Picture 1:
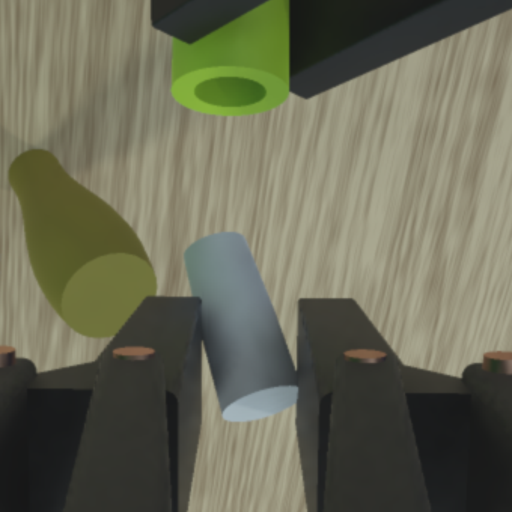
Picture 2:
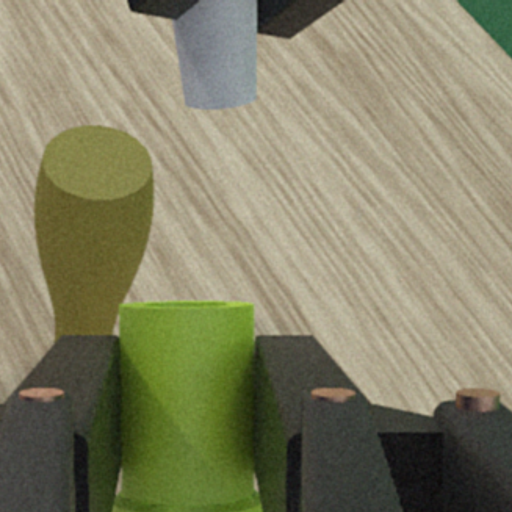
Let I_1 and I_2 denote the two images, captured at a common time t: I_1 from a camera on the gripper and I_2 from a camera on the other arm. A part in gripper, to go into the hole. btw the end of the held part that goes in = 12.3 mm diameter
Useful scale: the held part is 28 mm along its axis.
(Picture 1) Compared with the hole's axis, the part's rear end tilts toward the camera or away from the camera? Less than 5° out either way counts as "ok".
Toward
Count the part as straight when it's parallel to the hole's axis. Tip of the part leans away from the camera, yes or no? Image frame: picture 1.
Yes
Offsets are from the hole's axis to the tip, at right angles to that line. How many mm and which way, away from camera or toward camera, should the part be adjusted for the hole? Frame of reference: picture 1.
5 mm away from the camera.
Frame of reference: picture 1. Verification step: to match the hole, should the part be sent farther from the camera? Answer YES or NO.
YES
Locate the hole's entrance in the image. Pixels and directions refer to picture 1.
x=230, y=92
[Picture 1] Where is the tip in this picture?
x=214, y=248
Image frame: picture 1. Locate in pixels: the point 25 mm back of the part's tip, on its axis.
x=258, y=388
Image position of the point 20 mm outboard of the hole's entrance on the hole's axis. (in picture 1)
x=228, y=202
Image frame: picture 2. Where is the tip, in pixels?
x=220, y=100
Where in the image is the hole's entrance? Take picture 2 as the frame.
x=186, y=304
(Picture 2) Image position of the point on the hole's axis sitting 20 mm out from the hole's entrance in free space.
x=185, y=169
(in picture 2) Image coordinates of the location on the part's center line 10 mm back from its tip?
x=215, y=30
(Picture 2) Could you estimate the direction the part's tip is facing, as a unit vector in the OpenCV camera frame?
[0.09, 0.90, 0.43]
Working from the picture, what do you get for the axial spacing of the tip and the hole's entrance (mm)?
30 mm
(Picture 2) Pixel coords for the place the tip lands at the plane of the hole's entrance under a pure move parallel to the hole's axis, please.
x=221, y=304
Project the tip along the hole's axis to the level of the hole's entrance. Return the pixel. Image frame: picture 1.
x=217, y=78
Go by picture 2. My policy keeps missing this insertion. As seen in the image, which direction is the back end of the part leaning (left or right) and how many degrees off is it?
Left, 4 degrees
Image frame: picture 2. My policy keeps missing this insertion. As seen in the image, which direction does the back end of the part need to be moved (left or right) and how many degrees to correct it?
Right, 4 degrees
